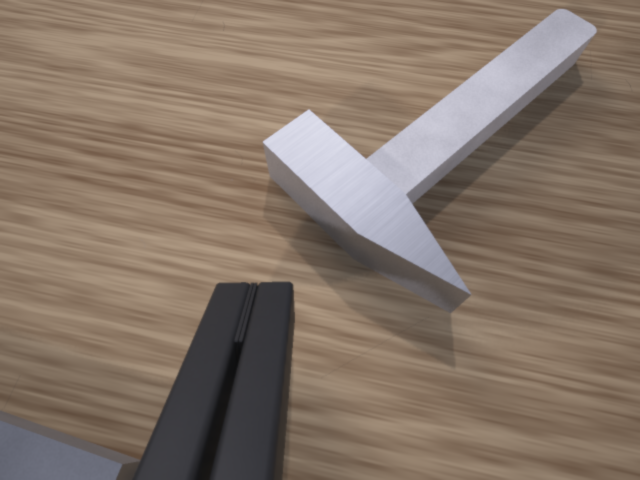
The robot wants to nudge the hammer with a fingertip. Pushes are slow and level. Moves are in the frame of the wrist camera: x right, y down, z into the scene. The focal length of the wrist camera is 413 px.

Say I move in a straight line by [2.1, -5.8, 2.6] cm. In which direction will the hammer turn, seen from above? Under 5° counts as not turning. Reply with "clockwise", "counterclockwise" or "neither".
clockwise

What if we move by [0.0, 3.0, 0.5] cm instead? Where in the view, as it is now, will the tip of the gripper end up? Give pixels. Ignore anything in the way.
[258, 380]

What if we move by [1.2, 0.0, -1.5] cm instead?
[284, 310]

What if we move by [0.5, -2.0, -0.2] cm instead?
[270, 247]

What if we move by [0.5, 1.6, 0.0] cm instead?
[270, 348]

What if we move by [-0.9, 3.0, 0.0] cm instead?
[231, 385]

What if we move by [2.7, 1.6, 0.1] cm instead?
[330, 346]

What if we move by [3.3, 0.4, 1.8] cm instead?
[345, 305]
